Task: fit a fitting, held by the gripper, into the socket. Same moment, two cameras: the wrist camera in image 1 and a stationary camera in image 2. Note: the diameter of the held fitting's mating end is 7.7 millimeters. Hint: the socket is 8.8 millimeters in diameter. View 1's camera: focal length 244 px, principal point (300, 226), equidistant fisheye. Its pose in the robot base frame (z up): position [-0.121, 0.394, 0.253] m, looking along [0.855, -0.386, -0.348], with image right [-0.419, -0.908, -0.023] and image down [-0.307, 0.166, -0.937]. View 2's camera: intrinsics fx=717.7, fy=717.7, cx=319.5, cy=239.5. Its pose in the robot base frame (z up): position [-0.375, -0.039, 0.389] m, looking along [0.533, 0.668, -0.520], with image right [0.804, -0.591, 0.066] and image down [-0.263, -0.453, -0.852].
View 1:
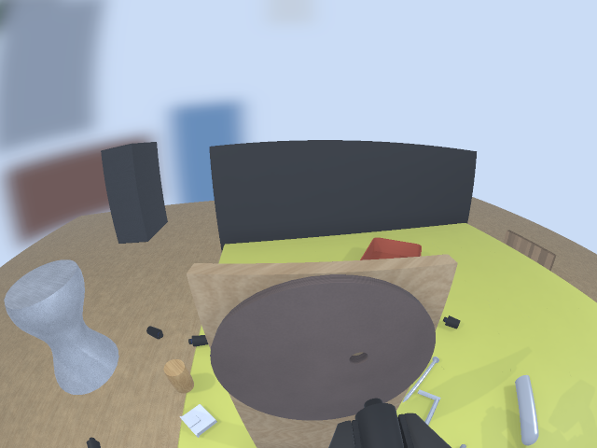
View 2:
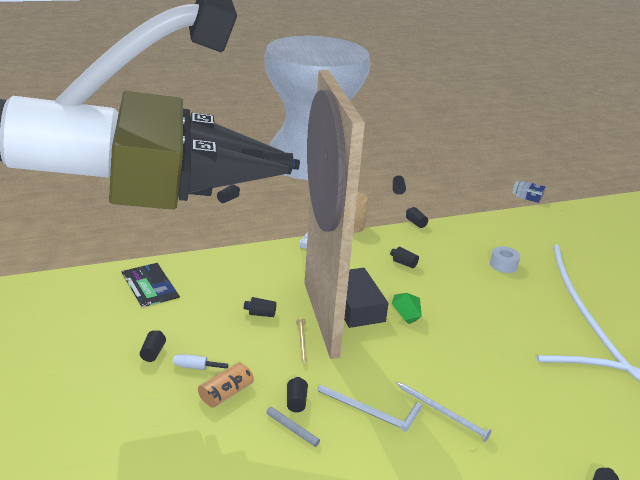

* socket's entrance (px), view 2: (326, 155)
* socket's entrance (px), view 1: (358, 358)
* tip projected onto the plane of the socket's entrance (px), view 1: (363, 364)

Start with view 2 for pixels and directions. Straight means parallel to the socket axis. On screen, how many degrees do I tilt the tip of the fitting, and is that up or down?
8°, up

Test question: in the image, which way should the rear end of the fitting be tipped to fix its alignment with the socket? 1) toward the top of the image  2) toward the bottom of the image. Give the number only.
2
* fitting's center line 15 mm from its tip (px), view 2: (278, 162)
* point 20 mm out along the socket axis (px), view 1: (367, 395)
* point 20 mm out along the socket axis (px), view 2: (300, 156)
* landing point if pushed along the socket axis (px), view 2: (326, 163)
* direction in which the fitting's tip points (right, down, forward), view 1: [0.04, -0.22, 0.97]
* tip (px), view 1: (373, 403)
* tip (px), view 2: (298, 164)
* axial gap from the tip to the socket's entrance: 21.3 mm
